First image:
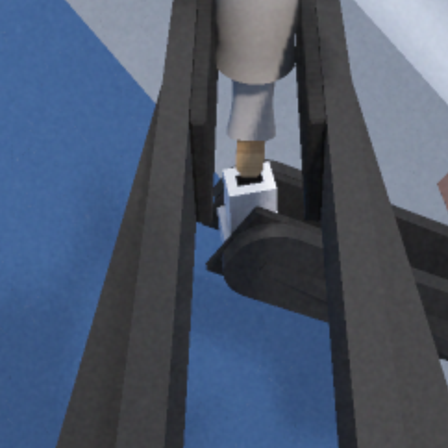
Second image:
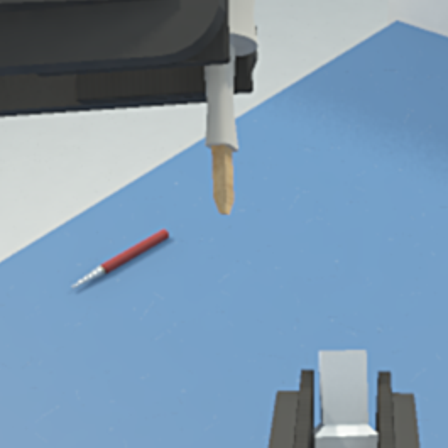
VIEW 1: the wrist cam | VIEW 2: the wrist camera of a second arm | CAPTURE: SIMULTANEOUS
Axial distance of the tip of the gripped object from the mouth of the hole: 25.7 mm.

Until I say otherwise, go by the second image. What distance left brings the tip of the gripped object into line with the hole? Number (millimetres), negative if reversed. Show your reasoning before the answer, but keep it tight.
Tip at [224, 213], hole at [341, 350]
Gap along the axis ≈ 25.7 mm
Pushed straight in, it lands at [228, 353]
Its miss has a component of 112.7 px left
Scale that way ≈ 5.48 px/mm
Offset = 112.7 / 5.48 = 20.6 mm
Answer: -20.6

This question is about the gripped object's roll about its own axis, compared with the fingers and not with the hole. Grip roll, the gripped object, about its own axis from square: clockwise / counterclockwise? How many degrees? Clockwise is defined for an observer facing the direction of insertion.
0°

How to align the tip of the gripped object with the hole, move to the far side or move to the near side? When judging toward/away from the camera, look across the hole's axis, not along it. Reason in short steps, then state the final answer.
The second image: tip at [224, 213], hole at [341, 350]
The first image: tip at [249, 174], hole at [249, 178]
Let g be the gap along the axis, d the offset away from the second image's camera, and s the offset to the right in the second image
s ≈ -20.5 mm
In the second image it looks 25.6 mm out along the axis: 1.0 g = 25.6
In the first image it looks 0.0 mm across the axis (right is positive): -0.98 d - 0.19 s = 0.0
Solving: g = 25.6 mm, d = 4.0 mm
Answer: near side

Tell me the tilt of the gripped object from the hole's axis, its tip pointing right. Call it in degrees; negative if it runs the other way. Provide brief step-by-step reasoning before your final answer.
Tip at [224, 213]
20 mm back along its center line: [220, 102]
If it were straight, that would be at [220, 103]
The difference has a component of 0.2 px right
At about 5.54 px/mm, that's 0.2 / 5.54 = 0.0 mm
Its back end leans asin(0.0 / 20) = 0° that way
Answer: 0

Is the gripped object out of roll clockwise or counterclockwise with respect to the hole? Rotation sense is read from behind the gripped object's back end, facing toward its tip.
clockwise

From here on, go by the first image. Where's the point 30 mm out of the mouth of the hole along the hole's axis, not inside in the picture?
[247, 82]

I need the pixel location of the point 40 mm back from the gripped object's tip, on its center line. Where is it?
[256, 11]

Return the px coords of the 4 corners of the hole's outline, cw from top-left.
[235, 175], [260, 171], [263, 182], [237, 186]

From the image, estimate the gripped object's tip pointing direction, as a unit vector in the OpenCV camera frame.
[-0.05, 0.80, 0.60]

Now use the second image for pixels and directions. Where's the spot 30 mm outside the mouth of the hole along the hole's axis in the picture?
[336, 184]

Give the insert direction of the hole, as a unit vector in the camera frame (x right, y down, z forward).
[0.03, 1.00, 0.03]

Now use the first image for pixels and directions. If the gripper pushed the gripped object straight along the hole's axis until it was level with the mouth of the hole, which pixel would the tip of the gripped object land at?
[250, 256]
